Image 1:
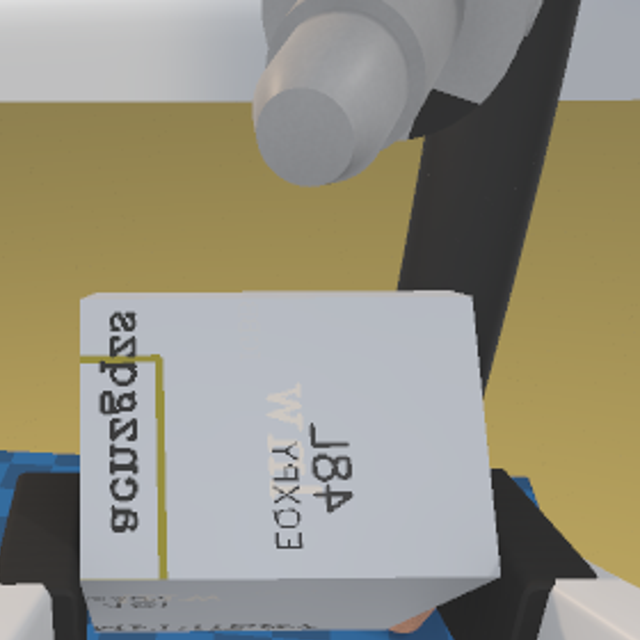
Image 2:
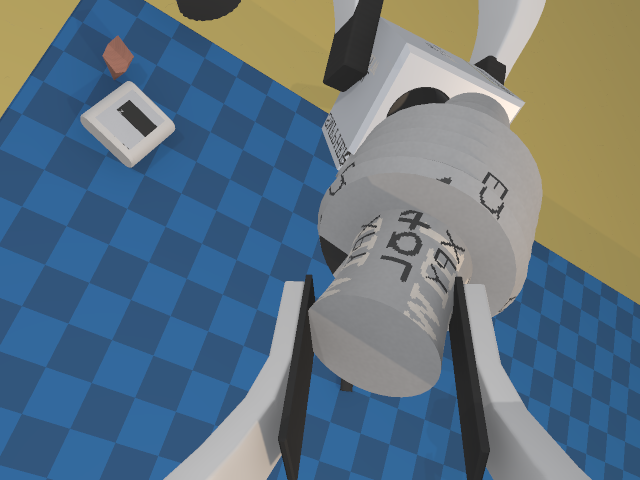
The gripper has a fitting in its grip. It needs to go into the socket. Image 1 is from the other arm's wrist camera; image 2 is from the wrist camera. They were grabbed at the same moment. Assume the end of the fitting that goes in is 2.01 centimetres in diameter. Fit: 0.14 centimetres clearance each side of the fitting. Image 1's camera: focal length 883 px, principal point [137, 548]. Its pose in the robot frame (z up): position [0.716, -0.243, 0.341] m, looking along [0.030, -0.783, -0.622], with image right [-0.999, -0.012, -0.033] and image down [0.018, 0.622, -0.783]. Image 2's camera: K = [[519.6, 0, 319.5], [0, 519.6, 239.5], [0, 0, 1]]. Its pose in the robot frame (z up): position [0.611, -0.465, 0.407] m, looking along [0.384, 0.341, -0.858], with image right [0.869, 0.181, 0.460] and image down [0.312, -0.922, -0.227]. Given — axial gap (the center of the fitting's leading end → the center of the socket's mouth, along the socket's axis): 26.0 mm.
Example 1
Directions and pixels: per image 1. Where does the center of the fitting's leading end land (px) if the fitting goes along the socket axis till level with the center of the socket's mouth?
[314, 309]
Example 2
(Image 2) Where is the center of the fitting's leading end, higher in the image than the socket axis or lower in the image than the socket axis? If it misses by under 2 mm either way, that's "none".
higher
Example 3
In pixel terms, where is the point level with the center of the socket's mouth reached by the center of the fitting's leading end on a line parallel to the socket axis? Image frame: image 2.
[444, 87]
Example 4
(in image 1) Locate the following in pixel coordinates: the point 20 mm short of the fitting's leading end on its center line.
[349, 69]
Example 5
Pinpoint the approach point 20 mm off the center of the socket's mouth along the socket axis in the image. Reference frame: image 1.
[296, 232]
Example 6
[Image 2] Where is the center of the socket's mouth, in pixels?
[419, 122]
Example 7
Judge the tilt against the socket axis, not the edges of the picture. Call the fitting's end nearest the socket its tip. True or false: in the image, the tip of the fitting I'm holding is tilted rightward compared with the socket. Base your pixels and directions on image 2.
True
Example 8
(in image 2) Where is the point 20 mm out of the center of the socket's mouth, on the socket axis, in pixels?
[439, 148]
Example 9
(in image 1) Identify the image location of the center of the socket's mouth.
[303, 353]
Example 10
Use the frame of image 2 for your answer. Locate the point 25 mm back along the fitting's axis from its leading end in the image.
[455, 161]
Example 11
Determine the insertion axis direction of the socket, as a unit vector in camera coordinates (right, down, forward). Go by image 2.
[-0.15, -0.58, 0.80]
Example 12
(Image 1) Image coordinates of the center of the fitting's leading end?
[304, 139]
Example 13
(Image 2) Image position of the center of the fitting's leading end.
[475, 118]
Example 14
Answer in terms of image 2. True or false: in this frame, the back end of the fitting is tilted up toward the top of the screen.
False
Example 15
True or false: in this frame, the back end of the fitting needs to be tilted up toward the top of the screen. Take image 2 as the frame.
True
